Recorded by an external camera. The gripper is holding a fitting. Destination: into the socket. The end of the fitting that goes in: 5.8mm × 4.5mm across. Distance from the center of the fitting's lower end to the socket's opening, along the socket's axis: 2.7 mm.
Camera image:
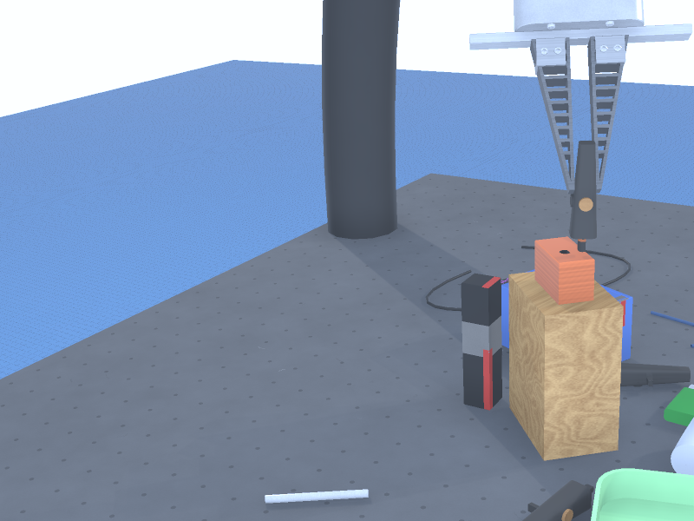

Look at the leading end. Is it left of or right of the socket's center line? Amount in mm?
Right, 9.9 mm
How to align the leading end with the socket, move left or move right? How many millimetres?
Left, 9.9 mm
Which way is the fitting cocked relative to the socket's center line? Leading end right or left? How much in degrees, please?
Left, 1°
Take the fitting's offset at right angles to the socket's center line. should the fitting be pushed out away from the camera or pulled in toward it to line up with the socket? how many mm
pushed out away from the camera, 4.7 mm
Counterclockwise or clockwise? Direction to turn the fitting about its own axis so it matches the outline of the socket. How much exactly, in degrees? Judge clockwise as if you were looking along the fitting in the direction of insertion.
Hard to tell from this view: probably between 3° clockwise and 44° counterclockwise. I'd look again from closer, or from another side.
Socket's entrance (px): (565, 251)
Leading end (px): (582, 250)
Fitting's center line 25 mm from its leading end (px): (583, 211)
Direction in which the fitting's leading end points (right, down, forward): [0.04, 0.93, 0.36]
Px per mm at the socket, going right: 1.7
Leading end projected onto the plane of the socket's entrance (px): (582, 254)
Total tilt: 1°
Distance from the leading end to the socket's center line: 11.0 mm
